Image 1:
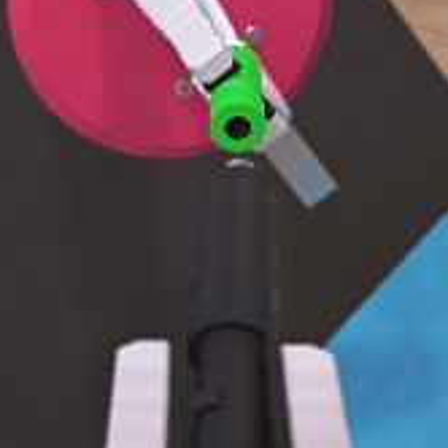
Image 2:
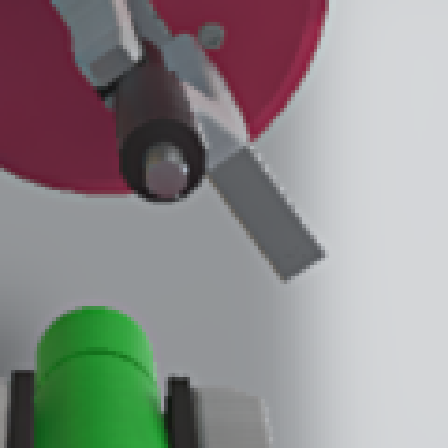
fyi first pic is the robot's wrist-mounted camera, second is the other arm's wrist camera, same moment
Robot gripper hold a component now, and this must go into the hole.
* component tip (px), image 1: (239, 171)
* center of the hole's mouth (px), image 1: (237, 128)
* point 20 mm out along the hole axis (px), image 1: (239, 196)
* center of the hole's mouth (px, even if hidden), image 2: (94, 360)
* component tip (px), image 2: (167, 178)
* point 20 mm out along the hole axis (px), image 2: (87, 256)
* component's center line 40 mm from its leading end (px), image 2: (146, 85)
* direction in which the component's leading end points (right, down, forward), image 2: [-0.03, 0.18, -0.98]
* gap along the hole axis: 27.9 mm
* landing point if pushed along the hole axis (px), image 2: (199, 302)
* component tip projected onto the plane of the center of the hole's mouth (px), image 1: (236, 76)
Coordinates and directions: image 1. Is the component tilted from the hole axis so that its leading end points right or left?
right
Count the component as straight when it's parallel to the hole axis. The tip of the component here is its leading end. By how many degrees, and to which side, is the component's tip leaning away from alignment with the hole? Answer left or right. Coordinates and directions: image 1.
2 degrees, right
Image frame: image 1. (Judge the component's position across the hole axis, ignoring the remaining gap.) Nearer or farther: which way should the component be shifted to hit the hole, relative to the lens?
Farther
